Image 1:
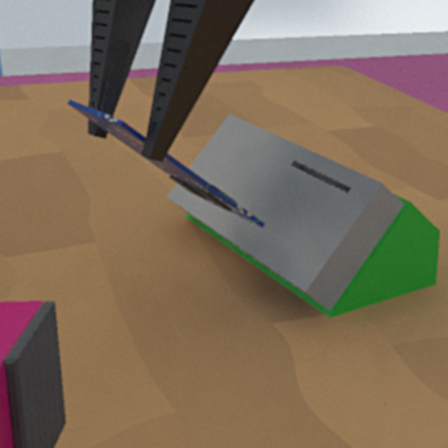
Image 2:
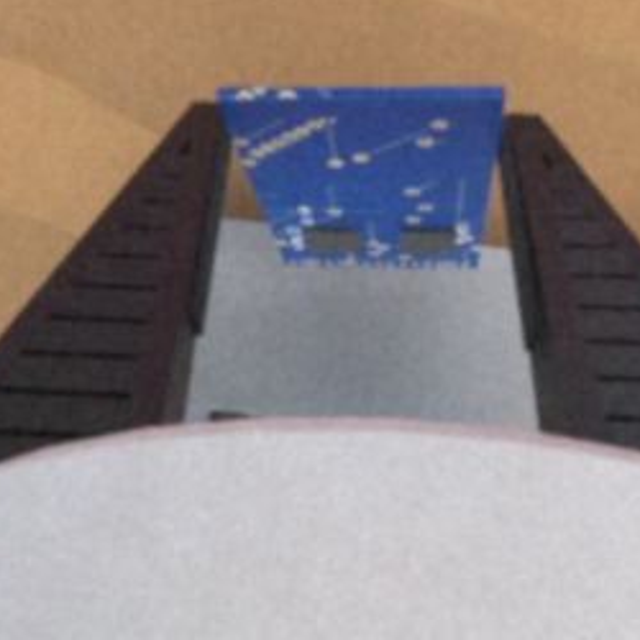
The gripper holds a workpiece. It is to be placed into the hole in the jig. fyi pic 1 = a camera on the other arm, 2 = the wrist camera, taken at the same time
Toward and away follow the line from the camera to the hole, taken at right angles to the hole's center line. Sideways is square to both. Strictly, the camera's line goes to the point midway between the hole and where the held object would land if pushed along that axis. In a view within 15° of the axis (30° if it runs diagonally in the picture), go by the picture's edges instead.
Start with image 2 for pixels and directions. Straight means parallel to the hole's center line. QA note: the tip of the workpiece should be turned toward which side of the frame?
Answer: Left

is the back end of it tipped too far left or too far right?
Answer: left

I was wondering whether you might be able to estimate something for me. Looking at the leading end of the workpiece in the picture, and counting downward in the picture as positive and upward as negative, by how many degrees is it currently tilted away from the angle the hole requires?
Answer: +3°

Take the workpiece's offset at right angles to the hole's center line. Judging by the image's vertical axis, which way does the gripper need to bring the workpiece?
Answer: Down

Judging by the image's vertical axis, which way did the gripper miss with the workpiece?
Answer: Up

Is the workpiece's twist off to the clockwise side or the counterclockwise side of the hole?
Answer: counterclockwise

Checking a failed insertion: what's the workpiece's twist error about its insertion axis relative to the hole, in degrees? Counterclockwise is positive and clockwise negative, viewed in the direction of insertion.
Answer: 5°

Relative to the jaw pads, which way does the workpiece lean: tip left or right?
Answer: right
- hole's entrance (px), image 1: (319, 176)
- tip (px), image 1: (234, 212)
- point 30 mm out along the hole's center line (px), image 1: (262, 123)
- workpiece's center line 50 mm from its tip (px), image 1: (123, 133)
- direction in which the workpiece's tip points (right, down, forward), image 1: [0.57, 0.50, 0.65]
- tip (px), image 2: (380, 263)
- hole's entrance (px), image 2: (304, 427)
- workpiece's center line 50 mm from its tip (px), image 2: (364, 137)
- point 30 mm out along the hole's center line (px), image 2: (291, 406)
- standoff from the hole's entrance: 1.13 cm
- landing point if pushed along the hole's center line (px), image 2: (379, 279)
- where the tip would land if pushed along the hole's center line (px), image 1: (256, 229)
